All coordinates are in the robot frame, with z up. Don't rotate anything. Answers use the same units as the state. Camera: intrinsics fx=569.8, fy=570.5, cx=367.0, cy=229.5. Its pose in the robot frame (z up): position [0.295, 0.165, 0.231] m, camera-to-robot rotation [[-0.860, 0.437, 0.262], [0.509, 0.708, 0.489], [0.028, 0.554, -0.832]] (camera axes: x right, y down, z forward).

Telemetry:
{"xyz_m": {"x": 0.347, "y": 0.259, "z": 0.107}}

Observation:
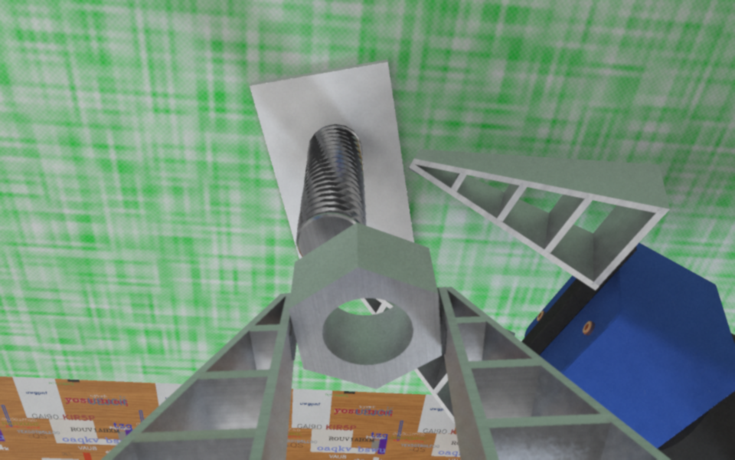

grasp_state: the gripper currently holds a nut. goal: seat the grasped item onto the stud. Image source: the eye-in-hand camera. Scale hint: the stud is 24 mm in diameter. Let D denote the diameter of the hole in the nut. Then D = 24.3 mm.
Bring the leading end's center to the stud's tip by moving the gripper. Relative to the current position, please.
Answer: {"x": 0.010, "y": -0.004, "z": -0.023}
